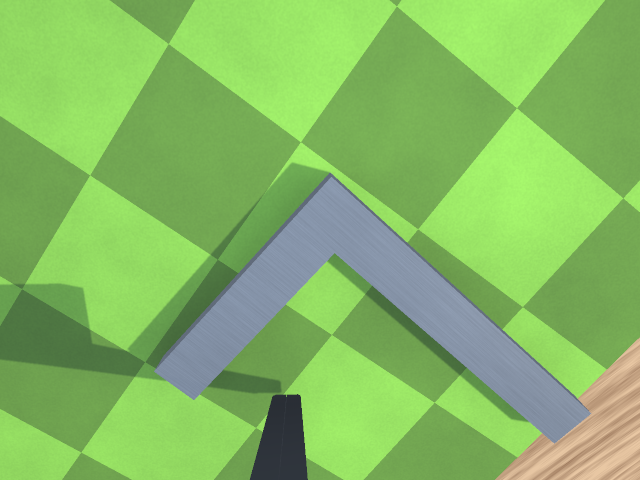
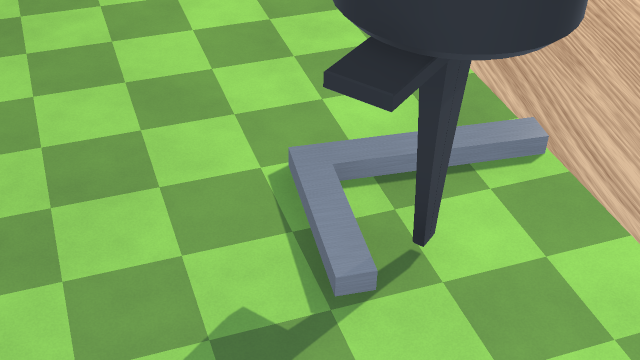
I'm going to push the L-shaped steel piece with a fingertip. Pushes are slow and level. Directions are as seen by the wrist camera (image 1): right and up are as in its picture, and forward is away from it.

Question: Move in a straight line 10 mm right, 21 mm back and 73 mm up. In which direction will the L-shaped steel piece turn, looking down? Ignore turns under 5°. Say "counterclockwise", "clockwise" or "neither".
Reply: clockwise

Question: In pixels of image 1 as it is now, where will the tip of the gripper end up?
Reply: (314, 180)

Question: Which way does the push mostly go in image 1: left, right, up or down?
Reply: up

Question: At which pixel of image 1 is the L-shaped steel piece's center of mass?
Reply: (374, 312)

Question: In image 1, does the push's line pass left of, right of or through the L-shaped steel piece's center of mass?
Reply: Left of it

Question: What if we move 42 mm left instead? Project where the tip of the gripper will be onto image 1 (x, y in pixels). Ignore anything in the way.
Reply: (164, 399)
